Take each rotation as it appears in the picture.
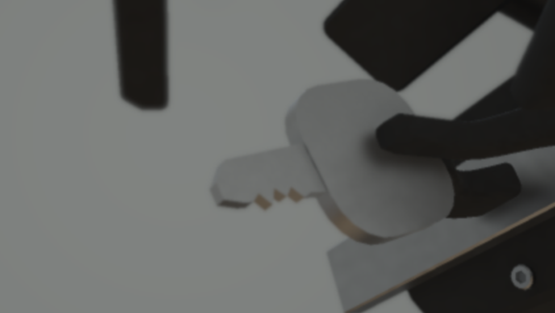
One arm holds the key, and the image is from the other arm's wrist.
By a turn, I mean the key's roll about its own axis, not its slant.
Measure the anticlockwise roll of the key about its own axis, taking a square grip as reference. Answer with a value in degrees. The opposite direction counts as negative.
-1.4
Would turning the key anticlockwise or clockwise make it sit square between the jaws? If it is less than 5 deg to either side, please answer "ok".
ok
